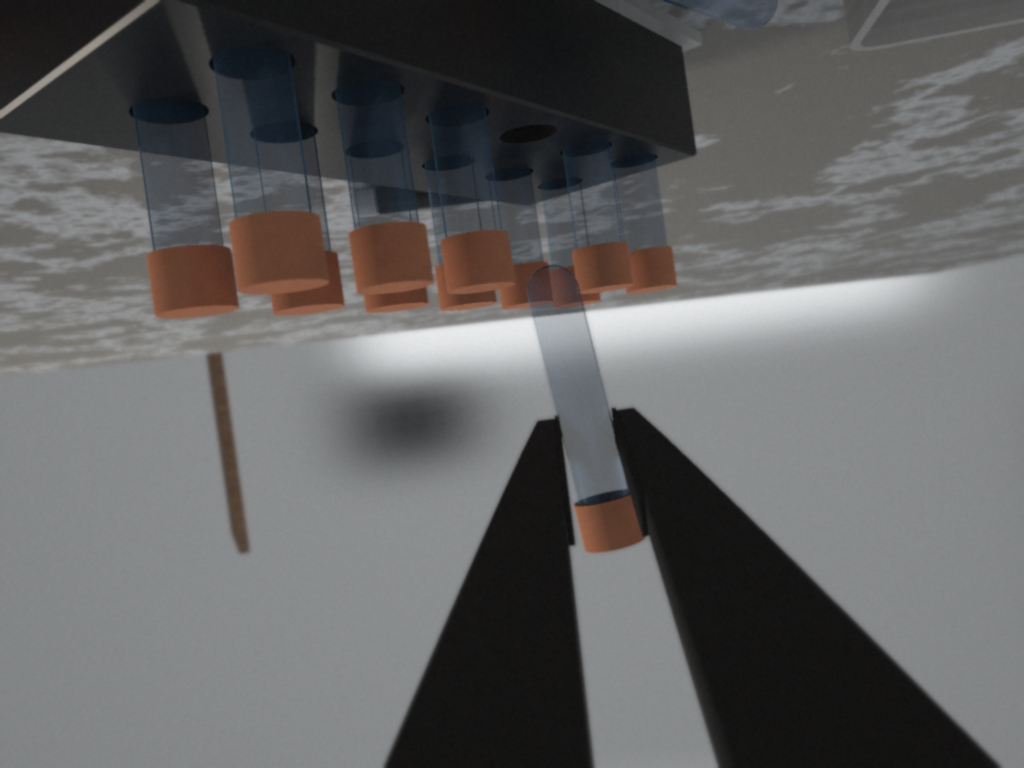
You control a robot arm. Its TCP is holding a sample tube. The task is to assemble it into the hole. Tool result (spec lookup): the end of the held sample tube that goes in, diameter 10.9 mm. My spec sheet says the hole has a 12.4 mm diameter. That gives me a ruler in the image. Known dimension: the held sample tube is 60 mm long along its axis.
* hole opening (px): [528, 134]
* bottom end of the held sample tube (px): [547, 266]
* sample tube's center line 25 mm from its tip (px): [575, 382]
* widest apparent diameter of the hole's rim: 58 px
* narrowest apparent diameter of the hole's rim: 17 px
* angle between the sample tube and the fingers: 73.0°
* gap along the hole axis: 29.0 mm
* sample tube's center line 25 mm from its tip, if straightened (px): [563, 384]
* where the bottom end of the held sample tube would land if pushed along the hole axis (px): [527, 129]

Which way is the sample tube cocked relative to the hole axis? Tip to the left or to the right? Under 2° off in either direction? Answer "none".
left

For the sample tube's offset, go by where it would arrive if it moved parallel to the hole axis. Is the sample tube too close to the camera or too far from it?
Too close

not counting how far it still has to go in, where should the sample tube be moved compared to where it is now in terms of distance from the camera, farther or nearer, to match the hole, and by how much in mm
farther, 3.5 mm
